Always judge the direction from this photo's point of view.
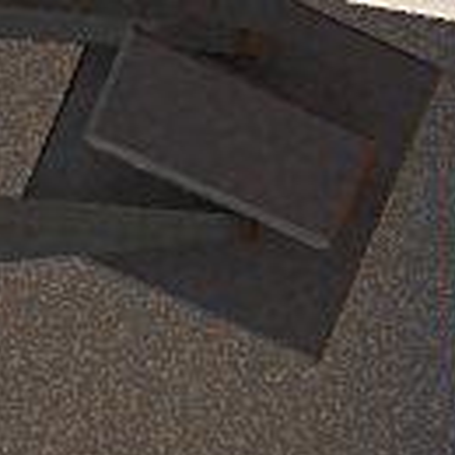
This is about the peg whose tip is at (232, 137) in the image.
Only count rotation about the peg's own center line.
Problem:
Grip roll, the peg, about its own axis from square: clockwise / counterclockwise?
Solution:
clockwise
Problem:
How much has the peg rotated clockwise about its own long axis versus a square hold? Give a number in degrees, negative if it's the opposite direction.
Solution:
20.1
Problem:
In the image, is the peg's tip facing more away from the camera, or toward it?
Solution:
toward
